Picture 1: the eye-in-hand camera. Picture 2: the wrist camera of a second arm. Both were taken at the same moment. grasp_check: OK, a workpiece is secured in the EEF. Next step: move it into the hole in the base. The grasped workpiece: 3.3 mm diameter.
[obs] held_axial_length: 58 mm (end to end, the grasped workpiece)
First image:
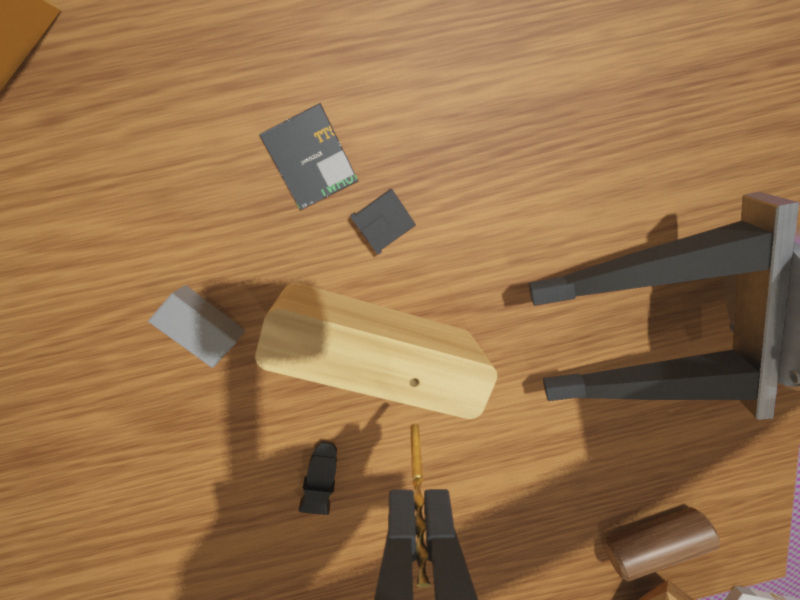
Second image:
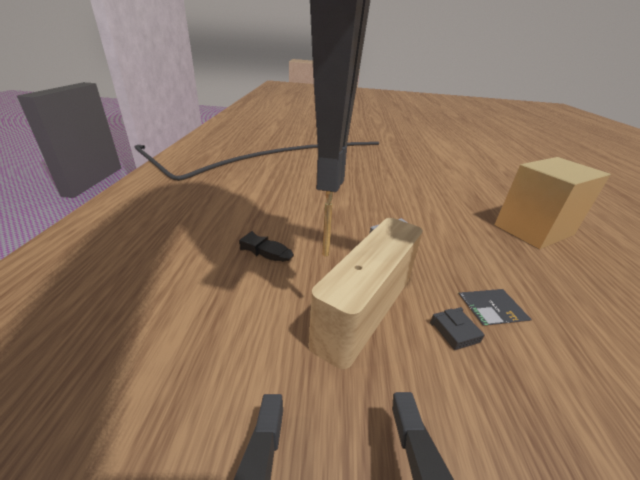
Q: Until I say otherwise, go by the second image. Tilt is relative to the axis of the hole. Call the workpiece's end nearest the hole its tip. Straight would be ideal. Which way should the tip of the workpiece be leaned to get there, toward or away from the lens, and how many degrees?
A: Away from the lens, 5°
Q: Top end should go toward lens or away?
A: toward
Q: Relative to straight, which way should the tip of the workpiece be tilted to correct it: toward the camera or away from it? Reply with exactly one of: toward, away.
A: away
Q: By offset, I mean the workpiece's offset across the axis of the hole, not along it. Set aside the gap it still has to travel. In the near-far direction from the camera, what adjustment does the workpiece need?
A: Move it nearer the camera.
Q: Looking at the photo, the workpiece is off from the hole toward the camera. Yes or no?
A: No
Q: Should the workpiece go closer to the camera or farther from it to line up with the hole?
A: Closer
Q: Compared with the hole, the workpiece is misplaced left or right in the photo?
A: Left
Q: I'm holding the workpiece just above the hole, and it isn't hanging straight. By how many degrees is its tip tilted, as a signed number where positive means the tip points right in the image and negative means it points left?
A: 2°
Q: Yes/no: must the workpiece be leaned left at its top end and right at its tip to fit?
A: no
